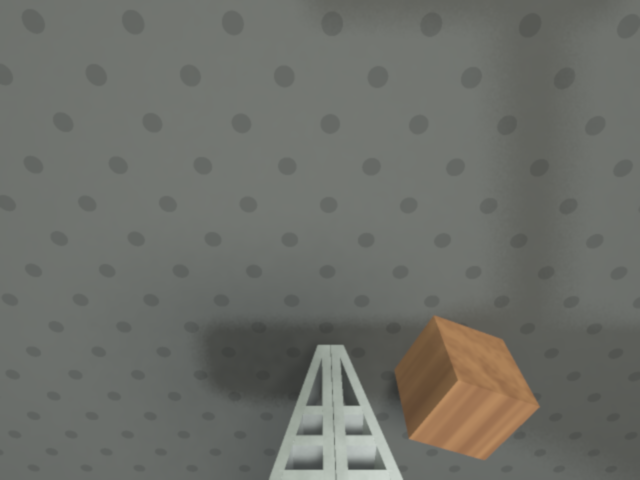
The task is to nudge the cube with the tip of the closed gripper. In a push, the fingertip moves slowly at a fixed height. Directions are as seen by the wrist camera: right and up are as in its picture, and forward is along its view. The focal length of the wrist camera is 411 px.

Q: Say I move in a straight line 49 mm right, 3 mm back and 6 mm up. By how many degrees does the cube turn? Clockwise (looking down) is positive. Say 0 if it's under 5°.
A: 46
